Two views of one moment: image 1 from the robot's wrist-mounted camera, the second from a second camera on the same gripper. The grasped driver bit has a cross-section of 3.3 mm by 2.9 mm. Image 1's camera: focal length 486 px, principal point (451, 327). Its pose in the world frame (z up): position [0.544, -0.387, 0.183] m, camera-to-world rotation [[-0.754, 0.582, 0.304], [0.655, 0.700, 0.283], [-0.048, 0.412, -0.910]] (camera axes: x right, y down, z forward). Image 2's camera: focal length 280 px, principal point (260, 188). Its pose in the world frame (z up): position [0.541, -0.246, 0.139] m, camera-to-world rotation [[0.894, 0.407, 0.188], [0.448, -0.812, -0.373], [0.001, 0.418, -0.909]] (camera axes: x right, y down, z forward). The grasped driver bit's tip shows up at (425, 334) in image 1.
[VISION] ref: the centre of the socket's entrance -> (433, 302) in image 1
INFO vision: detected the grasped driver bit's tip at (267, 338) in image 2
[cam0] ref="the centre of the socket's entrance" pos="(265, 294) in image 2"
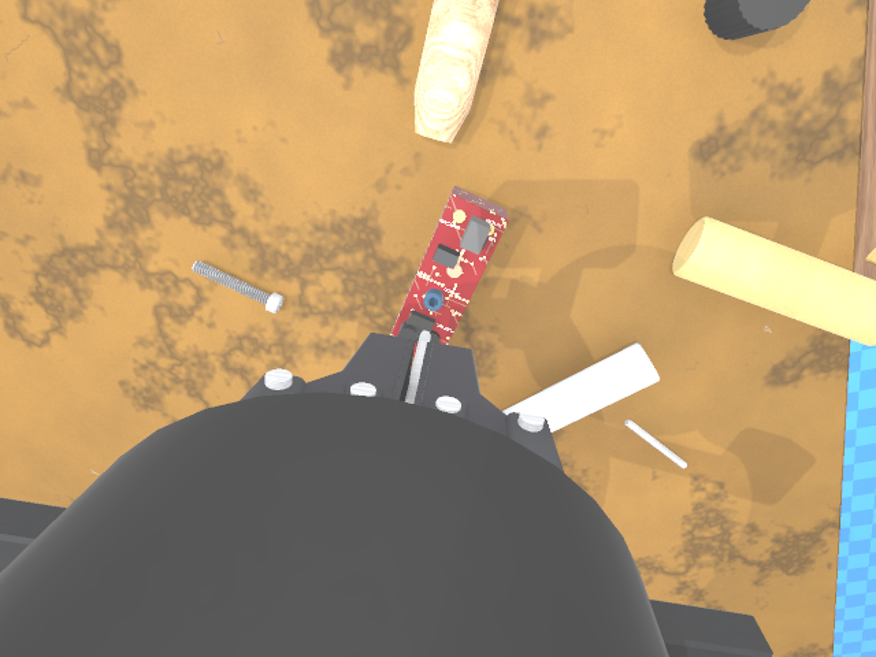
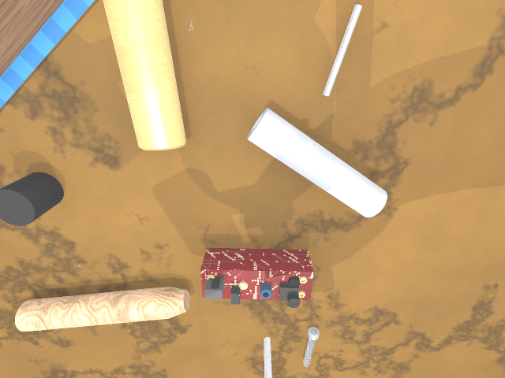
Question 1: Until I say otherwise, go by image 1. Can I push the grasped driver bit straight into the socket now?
No. Roll the grasped driver bit 14.6° clockwise, as seen from its back end. Then push it straight in.
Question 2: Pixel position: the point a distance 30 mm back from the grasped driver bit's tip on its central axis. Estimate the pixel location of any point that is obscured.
(414, 387)
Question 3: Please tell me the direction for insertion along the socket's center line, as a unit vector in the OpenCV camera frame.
[0.05, -0.41, 0.91]
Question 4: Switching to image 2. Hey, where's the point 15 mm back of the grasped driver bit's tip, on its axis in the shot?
(268, 371)
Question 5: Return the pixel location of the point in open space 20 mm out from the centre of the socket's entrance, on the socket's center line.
(266, 326)
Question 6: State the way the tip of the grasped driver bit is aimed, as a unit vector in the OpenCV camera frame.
[0.00, -0.41, 0.91]
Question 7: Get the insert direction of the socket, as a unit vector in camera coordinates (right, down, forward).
[0.00, -0.42, 0.91]
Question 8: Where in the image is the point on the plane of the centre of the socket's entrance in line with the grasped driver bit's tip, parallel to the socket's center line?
(266, 294)
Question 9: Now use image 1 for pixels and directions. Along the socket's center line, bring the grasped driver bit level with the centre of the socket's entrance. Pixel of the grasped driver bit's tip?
(432, 302)
